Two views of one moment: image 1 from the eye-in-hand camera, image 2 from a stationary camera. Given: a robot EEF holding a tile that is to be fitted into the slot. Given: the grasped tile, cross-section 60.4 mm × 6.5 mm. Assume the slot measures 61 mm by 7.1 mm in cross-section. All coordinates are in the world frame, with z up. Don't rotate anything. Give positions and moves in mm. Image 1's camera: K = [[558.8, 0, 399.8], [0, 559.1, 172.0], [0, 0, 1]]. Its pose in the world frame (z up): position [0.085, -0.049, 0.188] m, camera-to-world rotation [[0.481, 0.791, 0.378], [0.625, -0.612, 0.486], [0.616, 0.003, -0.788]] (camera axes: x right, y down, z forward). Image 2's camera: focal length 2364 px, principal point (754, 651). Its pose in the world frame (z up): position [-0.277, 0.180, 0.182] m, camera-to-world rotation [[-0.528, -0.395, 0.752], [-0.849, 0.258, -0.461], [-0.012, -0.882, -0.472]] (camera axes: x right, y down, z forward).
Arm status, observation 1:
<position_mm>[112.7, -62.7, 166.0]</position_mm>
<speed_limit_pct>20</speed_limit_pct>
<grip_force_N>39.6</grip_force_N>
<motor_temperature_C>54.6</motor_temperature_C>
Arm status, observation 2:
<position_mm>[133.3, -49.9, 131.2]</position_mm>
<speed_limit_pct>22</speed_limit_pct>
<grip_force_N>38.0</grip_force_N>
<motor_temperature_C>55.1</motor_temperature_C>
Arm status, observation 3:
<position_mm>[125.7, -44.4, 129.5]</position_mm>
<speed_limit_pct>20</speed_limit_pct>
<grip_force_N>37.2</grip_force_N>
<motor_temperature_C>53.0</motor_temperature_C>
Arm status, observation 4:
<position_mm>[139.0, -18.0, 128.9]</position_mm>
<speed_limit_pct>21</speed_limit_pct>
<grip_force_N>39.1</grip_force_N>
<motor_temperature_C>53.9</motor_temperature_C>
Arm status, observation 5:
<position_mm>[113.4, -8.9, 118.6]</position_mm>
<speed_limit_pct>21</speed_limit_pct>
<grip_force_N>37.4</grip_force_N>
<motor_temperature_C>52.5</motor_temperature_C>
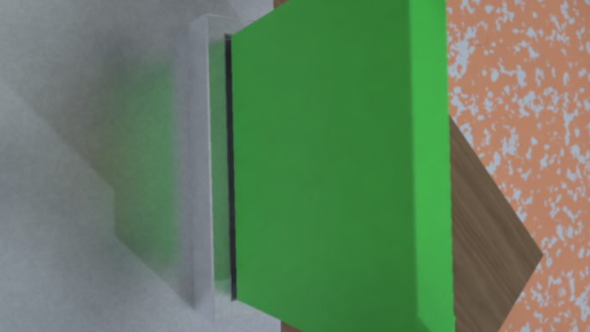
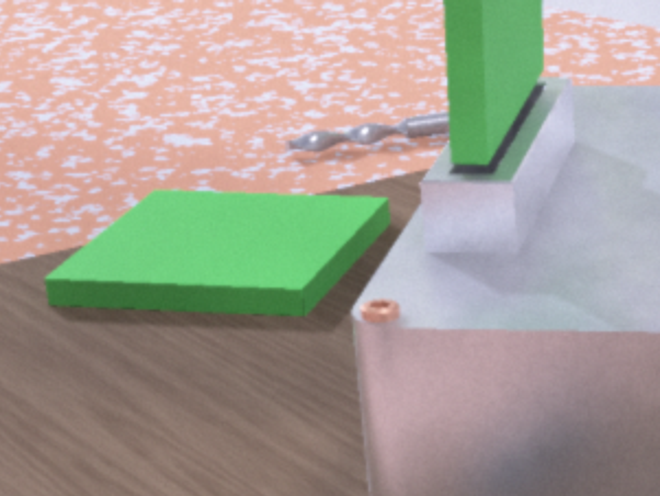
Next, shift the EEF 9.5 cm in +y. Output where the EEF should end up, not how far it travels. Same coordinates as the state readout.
[113.4, 86.1, 118.6]
